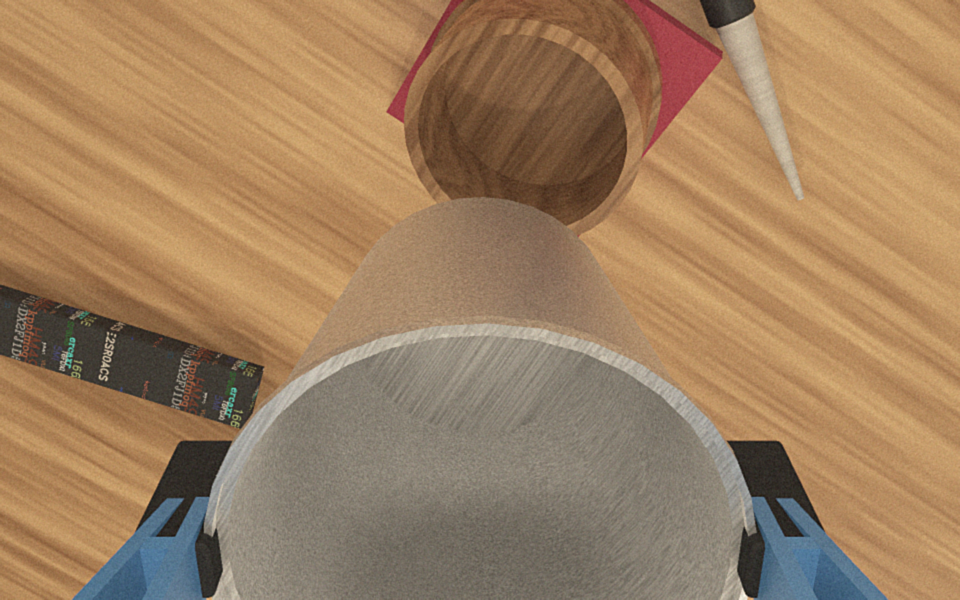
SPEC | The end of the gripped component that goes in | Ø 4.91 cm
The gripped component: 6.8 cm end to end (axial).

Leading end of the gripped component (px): (480, 322)
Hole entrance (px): (520, 138)
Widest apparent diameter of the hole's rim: 213 px
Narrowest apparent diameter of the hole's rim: 192 px
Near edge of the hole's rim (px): (560, 44)
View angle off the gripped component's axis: 27°
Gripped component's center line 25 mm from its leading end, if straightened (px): (446, 406)
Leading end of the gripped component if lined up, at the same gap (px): (444, 302)
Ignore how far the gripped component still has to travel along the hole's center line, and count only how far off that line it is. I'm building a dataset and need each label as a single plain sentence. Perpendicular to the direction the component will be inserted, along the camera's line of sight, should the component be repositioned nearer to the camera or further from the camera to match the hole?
It should be repositioned nearer to the camera.
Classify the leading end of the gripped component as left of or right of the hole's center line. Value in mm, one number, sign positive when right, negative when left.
8
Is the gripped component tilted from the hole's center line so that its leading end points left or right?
Left
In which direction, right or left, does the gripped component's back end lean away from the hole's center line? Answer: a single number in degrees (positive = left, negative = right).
-9
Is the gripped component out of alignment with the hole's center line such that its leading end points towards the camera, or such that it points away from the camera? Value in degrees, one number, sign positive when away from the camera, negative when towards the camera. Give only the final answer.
12
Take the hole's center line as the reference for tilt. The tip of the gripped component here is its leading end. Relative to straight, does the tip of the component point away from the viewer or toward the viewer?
away
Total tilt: 15°
